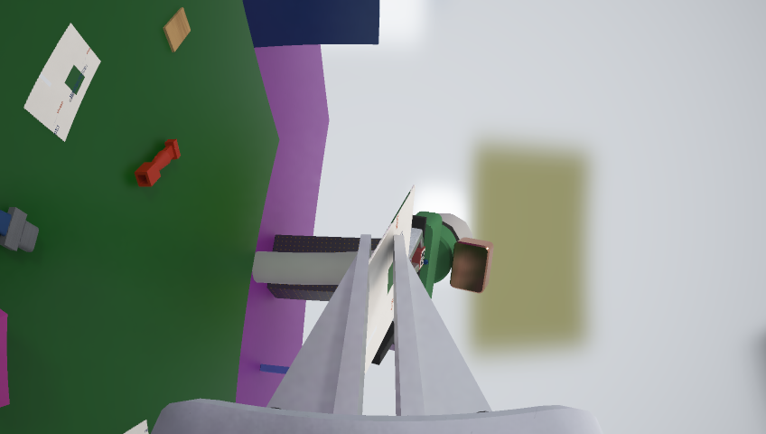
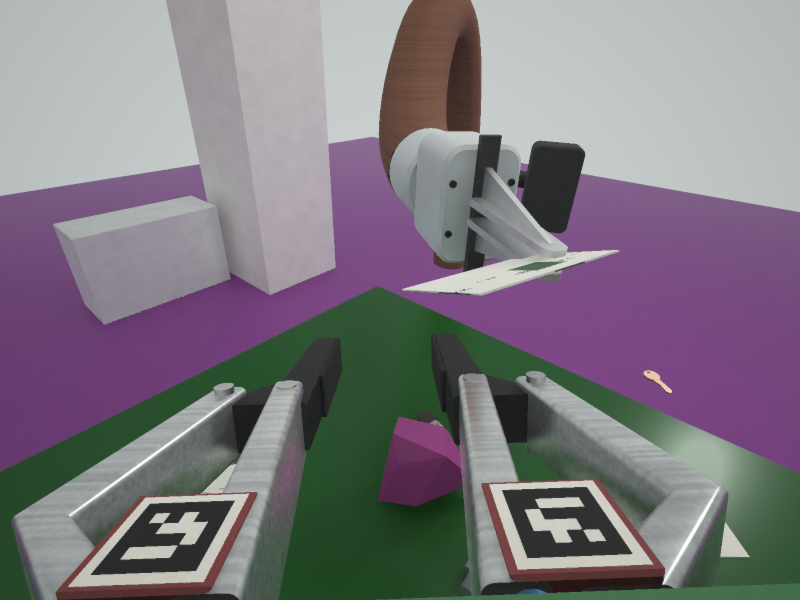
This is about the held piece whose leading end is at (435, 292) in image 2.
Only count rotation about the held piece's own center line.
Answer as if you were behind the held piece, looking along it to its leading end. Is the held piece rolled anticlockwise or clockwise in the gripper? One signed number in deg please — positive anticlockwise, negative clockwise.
-23
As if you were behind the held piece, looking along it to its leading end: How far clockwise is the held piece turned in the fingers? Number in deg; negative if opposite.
23
